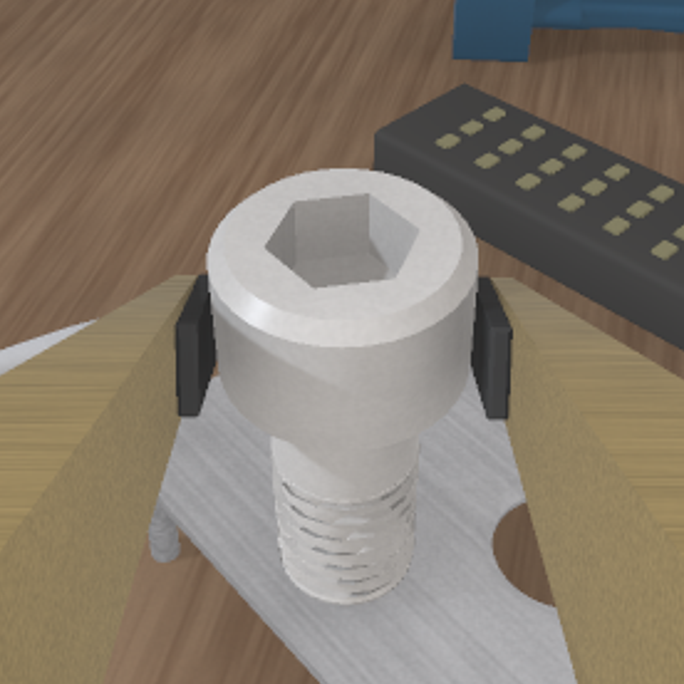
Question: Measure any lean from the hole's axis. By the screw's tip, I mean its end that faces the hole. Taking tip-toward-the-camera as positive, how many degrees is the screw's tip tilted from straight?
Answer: -3 degrees
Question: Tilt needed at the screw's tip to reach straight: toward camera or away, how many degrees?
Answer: Toward, 3°
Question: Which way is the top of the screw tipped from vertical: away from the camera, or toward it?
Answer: toward
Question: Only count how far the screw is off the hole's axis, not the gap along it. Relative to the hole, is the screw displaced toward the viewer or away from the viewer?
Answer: Toward the viewer
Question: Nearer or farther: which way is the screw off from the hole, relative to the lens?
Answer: Nearer
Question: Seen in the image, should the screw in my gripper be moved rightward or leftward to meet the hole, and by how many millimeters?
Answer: Rightward, 31.5 mm
